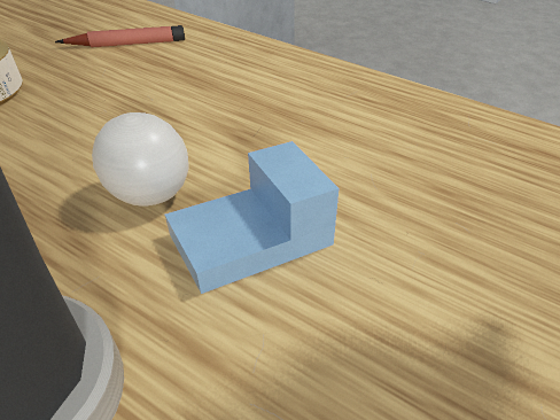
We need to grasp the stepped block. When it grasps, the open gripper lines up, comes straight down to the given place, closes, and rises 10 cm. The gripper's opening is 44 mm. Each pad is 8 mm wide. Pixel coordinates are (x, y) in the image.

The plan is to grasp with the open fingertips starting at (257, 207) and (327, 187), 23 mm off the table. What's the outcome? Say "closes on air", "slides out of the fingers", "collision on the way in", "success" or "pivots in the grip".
success
